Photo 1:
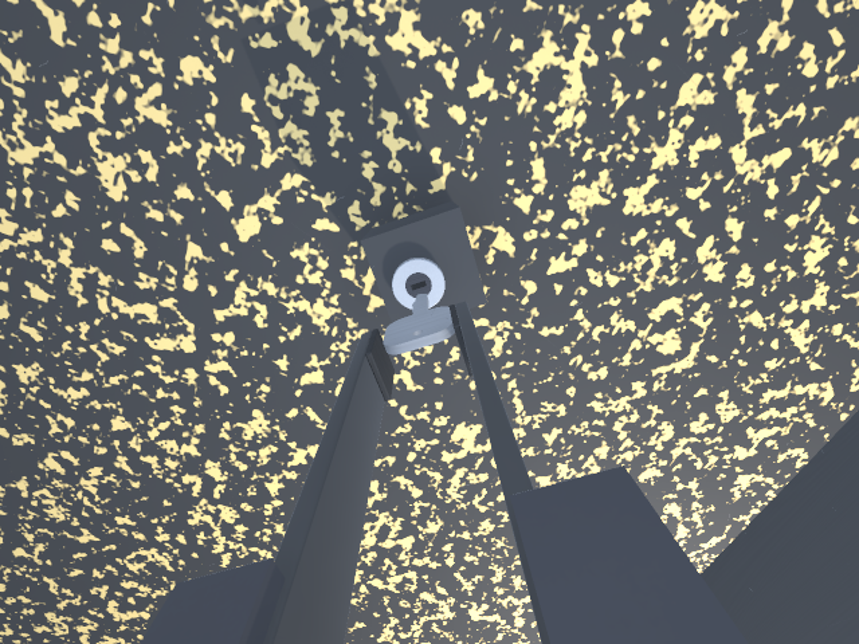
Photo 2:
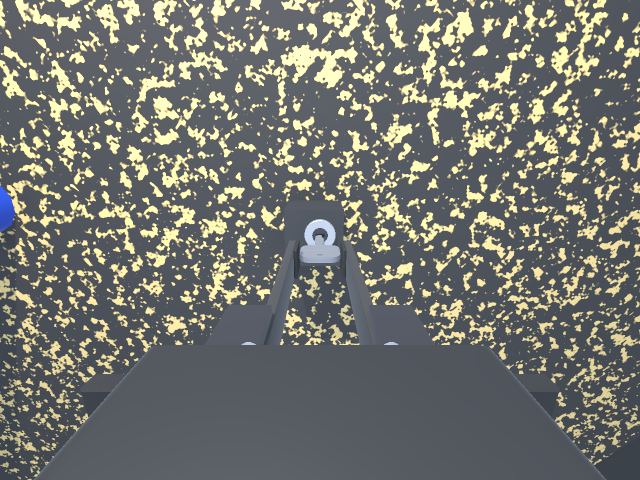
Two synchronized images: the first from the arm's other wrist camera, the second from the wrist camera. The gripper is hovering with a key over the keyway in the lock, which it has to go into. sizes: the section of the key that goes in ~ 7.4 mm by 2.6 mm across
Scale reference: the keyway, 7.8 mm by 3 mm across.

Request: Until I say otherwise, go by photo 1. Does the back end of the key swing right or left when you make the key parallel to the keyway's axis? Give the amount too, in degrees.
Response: 0.0 degrees
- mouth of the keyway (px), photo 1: (418, 285)
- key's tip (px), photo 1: (420, 296)
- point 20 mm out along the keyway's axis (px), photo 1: (418, 297)
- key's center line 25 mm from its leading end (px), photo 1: (419, 314)
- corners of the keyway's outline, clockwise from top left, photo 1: (410, 285), (424, 280), (426, 285), (412, 290)
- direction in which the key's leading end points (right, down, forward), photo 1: [-0.02, -0.35, 0.94]
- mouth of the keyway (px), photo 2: (320, 235)
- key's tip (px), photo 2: (320, 236)
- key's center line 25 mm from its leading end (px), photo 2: (320, 245)
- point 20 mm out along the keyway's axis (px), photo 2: (320, 242)
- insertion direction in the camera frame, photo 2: [0.00, -0.28, 0.96]
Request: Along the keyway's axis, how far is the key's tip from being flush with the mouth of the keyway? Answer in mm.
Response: Can't tell exactly from this far: roughly 3 to 24 mm. A closer look would help.
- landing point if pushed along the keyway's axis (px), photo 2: (320, 232)
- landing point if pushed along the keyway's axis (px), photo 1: (420, 289)
